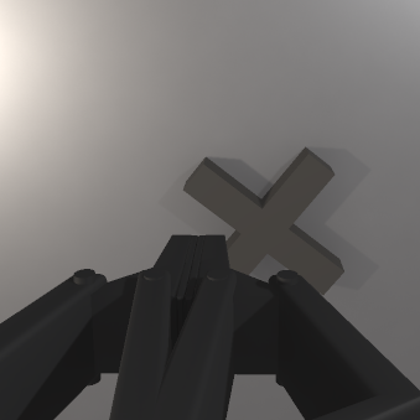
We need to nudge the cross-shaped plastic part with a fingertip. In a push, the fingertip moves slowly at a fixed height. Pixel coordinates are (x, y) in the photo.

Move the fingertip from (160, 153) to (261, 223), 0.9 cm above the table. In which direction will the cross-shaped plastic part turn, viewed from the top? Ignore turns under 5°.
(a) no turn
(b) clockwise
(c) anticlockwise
a
